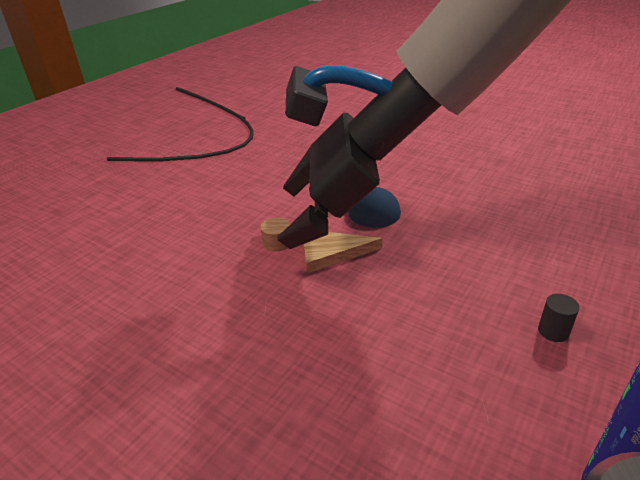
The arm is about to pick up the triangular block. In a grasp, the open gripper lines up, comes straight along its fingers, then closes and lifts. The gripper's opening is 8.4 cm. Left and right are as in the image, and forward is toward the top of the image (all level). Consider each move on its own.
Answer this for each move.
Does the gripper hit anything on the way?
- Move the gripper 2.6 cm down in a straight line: No.
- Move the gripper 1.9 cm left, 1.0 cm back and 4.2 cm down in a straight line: Yes.
